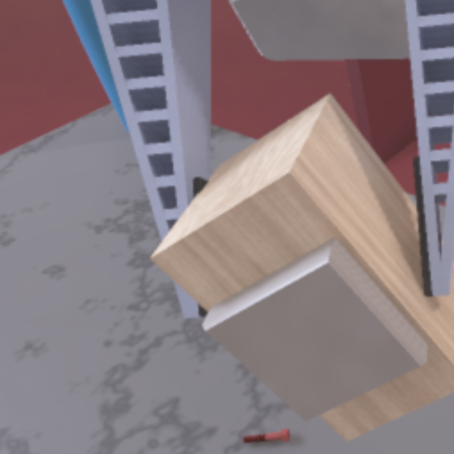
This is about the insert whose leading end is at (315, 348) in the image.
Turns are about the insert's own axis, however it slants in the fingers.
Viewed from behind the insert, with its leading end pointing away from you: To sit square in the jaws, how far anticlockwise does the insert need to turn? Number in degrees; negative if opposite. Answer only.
26

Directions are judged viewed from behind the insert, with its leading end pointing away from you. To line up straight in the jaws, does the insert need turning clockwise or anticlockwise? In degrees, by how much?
anticlockwise, 26°

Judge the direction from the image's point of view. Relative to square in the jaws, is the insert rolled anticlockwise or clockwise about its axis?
anticlockwise

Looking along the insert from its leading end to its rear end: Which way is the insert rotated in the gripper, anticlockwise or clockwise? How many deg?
anticlockwise, 26°
